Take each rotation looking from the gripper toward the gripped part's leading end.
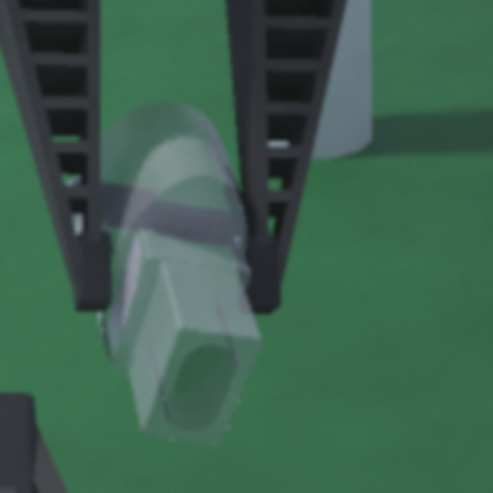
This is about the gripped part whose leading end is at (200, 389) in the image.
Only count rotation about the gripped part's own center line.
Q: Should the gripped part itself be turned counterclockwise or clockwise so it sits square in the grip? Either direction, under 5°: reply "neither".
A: Clockwise
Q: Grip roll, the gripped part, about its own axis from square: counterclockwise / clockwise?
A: Counterclockwise
